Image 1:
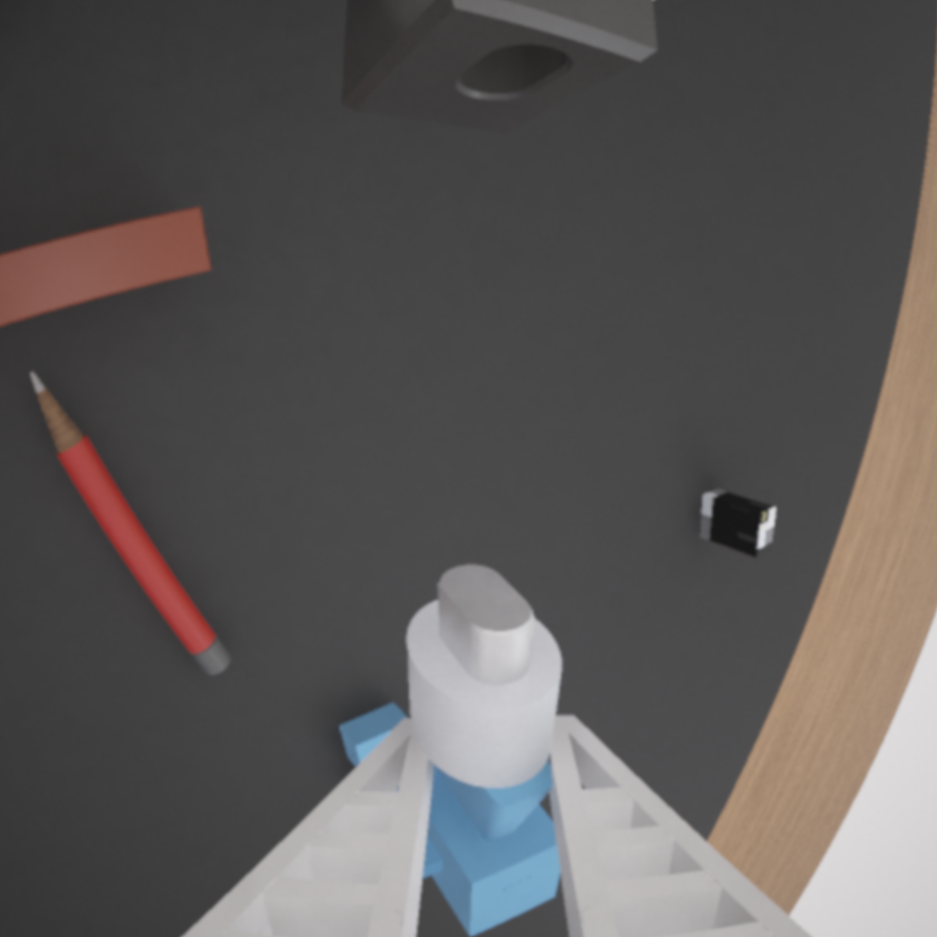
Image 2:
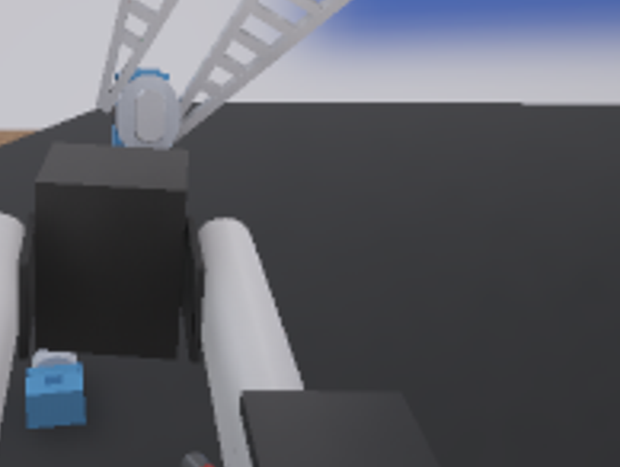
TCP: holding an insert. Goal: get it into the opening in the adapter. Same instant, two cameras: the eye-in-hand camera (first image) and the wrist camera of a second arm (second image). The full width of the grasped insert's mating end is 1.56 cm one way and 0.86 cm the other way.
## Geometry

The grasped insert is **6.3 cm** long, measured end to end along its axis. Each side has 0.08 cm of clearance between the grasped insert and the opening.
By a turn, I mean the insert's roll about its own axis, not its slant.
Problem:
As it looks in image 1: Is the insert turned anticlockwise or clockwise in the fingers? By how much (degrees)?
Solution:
Anticlockwise, 29°
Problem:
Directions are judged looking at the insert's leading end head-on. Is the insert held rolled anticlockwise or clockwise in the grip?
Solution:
Anticlockwise
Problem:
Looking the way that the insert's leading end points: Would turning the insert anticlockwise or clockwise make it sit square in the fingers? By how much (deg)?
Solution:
Anticlockwise, 29°
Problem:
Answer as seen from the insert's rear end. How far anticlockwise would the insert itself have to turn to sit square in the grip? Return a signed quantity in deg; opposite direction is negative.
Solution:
29
